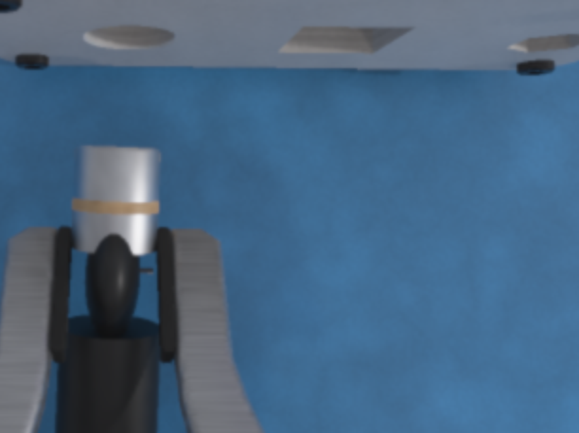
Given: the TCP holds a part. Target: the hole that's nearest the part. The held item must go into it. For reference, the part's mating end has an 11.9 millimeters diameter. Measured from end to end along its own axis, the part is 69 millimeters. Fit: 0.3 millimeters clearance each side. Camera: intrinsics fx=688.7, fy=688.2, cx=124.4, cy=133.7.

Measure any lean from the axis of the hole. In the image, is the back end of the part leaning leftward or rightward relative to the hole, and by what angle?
Leftward, 2°
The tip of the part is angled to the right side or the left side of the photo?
It is angled to the right side.
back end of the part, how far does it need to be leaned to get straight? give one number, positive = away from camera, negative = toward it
-5°
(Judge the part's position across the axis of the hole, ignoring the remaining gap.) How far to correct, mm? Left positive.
-2 mm
